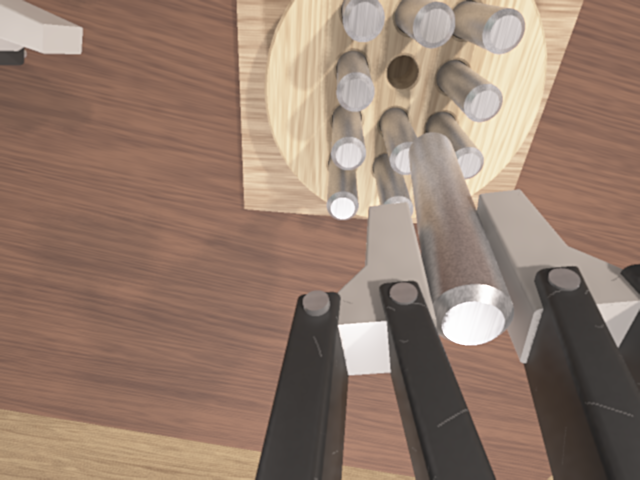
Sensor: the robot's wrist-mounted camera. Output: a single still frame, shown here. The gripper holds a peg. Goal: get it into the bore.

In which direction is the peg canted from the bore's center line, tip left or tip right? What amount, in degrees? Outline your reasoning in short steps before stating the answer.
Tip at (429, 151)
50 mm back along its center line: (450, 232)
If it were straight, that would be at (470, 229)
The difference has a component of 19.7 px left
At about 4.39 px/mm, that's 19.7 / 4.39 = 4.5 mm
Its back end leans asin(4.5 / 50) = 5° that way, so its tip points right
Answer: right, 5°
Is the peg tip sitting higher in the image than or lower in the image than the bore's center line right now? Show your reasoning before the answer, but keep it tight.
Tip at (429, 151), bore at (402, 73)
Gap along the axis ≈ 76.2 mm
Pushed straight in, it lands at (400, 95)
Its miss has a component of 23.0 px toward the bottom of the picture
Scale that way ≈ 2.17 px/mm
Offset = 23.0 / 2.17 = 10.6 mm
Answer: lower
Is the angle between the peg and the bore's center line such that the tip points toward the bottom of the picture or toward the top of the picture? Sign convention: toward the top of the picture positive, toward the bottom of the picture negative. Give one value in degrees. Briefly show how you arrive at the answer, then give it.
Tip at (429, 151)
50 mm back along its center line: (450, 232)
If it were straight, that would be at (470, 229)
The difference has a component of 4.0 px toward the bottom of the picture
At about 3.79 px/mm, that's 4.0 / 3.79 = 1.1 mm
Its back end leans asin(1.1 / 50) = 1° that way, so its tip points toward the top of the picture
Answer: 1
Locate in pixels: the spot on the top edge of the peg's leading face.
(432, 136)
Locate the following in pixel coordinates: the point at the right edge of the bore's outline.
(419, 73)
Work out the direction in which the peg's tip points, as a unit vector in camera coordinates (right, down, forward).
[0.12, -0.56, 0.82]
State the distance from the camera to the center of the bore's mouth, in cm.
21.1 cm
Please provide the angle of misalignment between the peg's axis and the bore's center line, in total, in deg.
5°
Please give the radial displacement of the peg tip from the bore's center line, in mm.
10.6 mm
